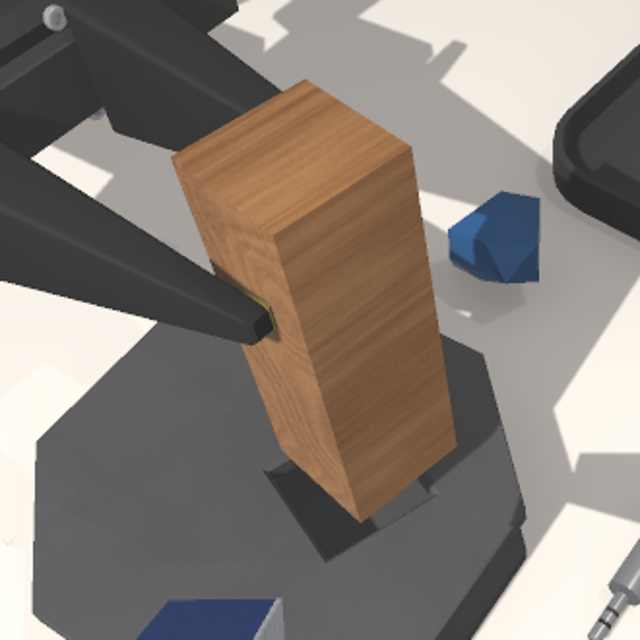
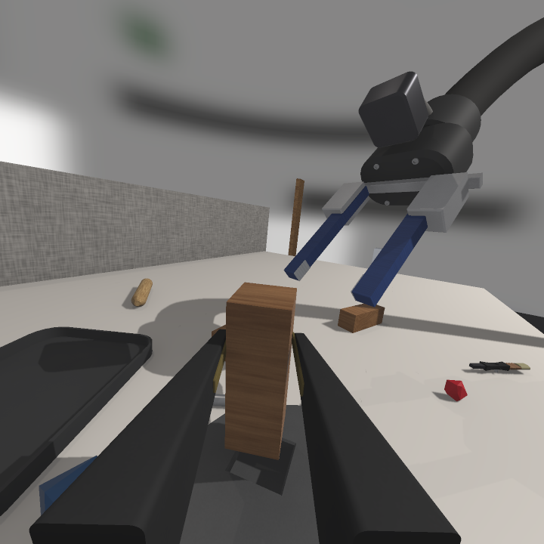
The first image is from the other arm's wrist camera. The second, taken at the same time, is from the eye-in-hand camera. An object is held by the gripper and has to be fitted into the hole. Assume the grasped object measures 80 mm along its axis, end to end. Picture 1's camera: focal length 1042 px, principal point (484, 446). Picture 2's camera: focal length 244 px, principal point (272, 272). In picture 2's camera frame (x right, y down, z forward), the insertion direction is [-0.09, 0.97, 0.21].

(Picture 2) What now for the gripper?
Swing the object's rear end 3.6° away from the viewer, pivoting on its tip. Turn it 9.3° clockwise, as seen from its rear end. Shift the object 4.5 mm to the right and 4.0 mm toward the viewer. Then guide it straight in.
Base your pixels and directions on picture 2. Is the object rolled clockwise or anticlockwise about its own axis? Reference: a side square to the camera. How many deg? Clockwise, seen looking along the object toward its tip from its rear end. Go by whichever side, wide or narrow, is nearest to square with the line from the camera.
clockwise, 10.2°
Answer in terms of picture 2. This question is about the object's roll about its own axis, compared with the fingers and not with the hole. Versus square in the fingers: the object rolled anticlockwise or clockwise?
clockwise
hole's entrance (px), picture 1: (349, 481)
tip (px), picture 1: (368, 448)
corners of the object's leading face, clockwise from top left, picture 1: (281, 450), (376, 380), (456, 446), (360, 523)
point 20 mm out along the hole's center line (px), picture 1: (336, 433)
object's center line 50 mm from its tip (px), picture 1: (325, 285)
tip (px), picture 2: (257, 429)
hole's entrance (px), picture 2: (263, 455)
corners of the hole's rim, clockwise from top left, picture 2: (250, 427), (294, 443), (280, 493), (227, 469)
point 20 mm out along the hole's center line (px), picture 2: (266, 425)
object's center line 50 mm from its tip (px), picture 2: (262, 350)
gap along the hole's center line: 12.3 mm
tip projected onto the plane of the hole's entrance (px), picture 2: (255, 448)
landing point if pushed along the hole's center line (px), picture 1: (375, 477)
